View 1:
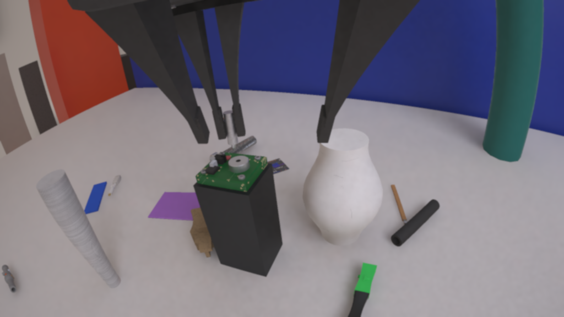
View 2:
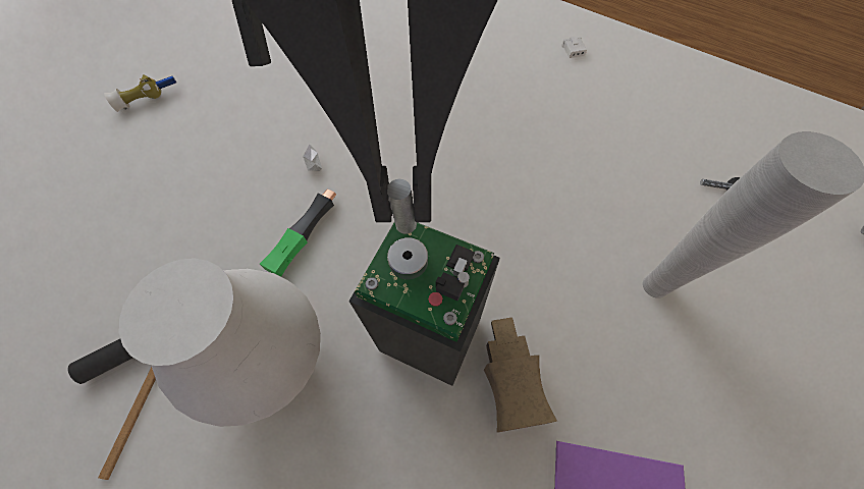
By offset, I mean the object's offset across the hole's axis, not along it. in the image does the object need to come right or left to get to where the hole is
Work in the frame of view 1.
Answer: right
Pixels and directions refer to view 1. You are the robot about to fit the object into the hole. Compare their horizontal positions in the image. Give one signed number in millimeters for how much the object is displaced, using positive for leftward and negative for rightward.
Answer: +1.4 mm
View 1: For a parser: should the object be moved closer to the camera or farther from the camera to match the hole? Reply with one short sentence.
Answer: It should be moved farther from the camera.
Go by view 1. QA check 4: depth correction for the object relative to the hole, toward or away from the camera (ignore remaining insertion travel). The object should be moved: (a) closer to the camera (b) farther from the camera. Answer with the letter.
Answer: b
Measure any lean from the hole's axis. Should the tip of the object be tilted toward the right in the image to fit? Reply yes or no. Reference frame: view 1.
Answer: yes
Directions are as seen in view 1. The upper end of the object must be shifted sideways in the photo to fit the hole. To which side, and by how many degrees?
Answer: Left, 2°
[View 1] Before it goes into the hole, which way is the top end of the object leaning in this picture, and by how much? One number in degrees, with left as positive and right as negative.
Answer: -2°
